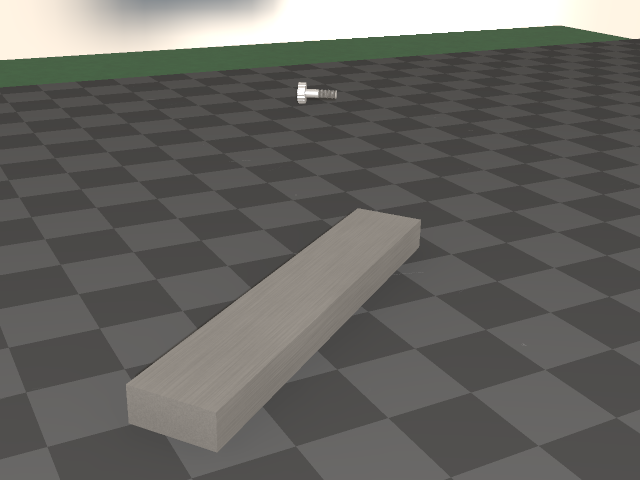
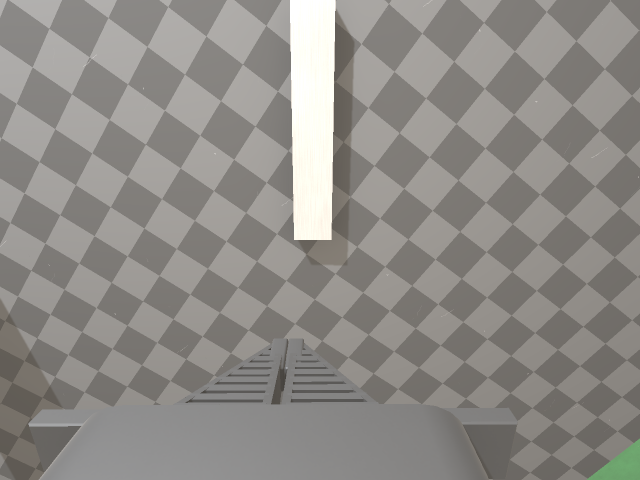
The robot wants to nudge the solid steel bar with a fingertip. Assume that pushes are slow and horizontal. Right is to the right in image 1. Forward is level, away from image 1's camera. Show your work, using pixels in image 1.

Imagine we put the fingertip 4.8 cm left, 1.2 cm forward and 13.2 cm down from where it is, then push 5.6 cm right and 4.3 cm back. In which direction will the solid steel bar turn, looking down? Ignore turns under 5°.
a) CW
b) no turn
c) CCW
Center of mass: (304, 300)
Path: (298, 215) to (440, 257)
Looking along the push, its line passes 6.5 cm left of the center of mass.
Pushing on the left turns it clockwise.
Answer: a
